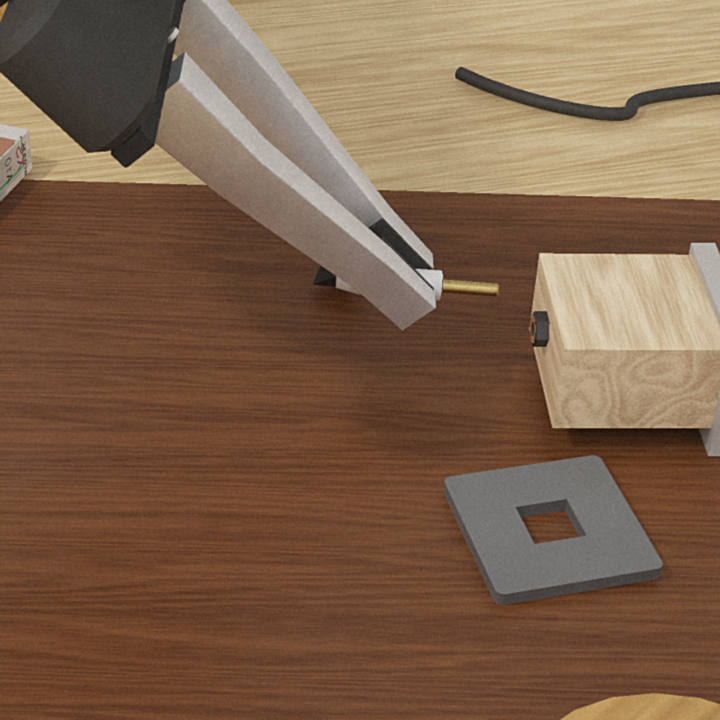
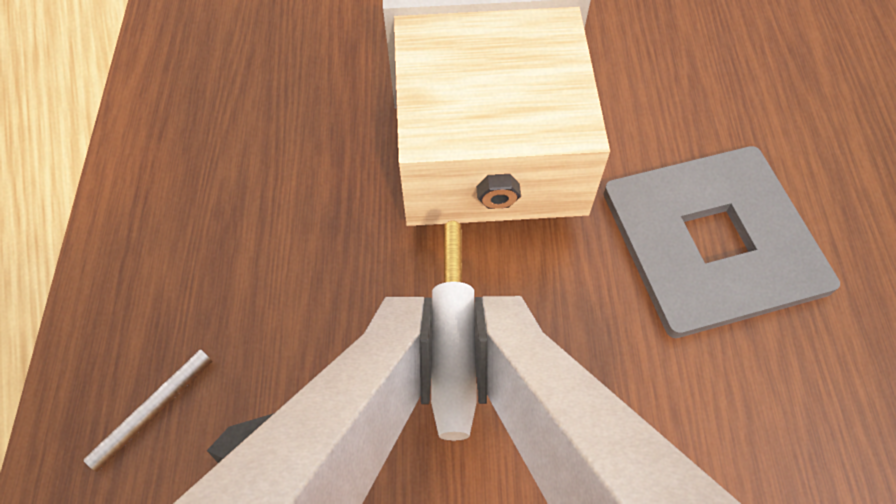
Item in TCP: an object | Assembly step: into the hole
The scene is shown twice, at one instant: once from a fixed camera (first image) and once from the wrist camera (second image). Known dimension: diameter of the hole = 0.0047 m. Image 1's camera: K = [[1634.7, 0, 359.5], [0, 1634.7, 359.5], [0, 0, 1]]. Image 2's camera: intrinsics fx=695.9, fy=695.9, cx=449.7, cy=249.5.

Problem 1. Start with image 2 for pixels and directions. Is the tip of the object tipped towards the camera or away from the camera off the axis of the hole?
Away
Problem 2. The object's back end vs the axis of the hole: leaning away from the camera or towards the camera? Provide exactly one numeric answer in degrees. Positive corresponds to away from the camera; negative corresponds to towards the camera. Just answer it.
-2.8
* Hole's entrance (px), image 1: (532, 328)
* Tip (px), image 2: (452, 223)
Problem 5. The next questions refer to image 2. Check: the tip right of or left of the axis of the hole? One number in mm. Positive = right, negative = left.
-11.9
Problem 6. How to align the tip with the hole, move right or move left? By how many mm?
Right, 11.9 mm
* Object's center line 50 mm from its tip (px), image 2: (454, 435)
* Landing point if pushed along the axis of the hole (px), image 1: (529, 290)
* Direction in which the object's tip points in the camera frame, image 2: [0.00, -0.86, 0.51]
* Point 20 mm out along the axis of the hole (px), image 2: (507, 270)
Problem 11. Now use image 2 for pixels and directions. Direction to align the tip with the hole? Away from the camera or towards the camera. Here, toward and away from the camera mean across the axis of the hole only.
Away
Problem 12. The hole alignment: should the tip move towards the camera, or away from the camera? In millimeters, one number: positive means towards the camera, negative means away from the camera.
-6.7
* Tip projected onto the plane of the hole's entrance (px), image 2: (450, 189)
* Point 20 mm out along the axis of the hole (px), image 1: (467, 328)
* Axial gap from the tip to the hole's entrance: 9.7 mm
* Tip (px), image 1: (498, 290)
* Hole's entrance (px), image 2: (499, 199)
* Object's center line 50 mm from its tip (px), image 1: (336, 277)
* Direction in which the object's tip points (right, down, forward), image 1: [1.00, 0.07, 0.05]
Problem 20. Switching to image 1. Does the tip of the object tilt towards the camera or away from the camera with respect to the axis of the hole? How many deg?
Towards, 1.3 degrees
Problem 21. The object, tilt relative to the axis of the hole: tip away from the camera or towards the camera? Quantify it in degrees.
Towards, 1.3 degrees
